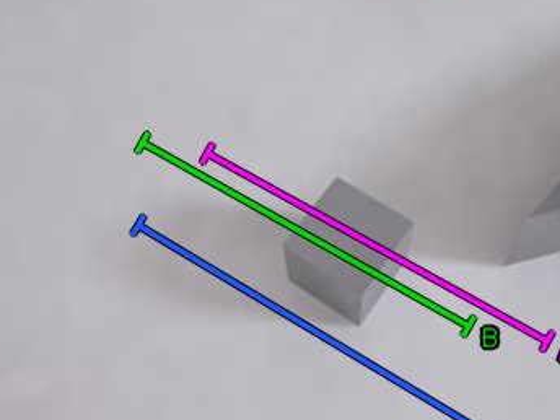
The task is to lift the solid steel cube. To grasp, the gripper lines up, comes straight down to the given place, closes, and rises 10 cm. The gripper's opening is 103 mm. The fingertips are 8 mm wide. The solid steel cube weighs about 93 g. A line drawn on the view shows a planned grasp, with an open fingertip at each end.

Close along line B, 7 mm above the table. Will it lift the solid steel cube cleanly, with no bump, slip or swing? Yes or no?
Yes
